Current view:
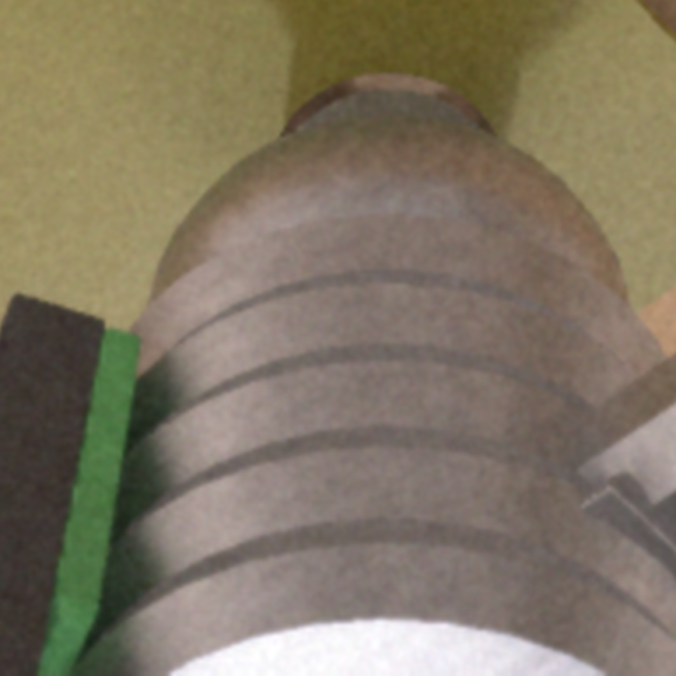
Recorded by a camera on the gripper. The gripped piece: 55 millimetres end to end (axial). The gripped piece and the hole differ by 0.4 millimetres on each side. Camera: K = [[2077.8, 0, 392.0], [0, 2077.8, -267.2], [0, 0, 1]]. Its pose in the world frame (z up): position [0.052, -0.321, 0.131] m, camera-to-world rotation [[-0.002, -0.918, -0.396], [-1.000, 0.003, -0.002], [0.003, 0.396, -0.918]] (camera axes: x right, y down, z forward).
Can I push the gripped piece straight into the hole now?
Yes. It's lined up and straight, so slide it straight in.

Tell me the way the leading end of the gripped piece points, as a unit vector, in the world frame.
[0.00, 0.00, -1.00]

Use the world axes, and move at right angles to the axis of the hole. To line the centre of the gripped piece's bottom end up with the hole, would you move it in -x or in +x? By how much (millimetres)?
0 mm

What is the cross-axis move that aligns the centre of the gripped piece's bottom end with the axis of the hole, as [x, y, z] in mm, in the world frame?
[-0.3, 0.1, 0.0]

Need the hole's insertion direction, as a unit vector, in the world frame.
[0.00, 0.00, -1.00]

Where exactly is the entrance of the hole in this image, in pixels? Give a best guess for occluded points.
[387, 172]

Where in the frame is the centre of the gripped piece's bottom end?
[389, 179]

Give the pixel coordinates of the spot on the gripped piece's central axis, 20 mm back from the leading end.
[389, 370]

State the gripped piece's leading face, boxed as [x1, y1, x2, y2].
[283, 89, 496, 266]

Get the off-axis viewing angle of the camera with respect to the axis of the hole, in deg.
35

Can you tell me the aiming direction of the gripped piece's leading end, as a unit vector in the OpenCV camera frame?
[0.00, -0.40, 0.92]

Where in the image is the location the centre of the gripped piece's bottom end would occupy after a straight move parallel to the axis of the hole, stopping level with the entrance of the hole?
[389, 168]

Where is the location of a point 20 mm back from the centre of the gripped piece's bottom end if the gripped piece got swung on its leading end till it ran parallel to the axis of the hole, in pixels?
[390, 370]
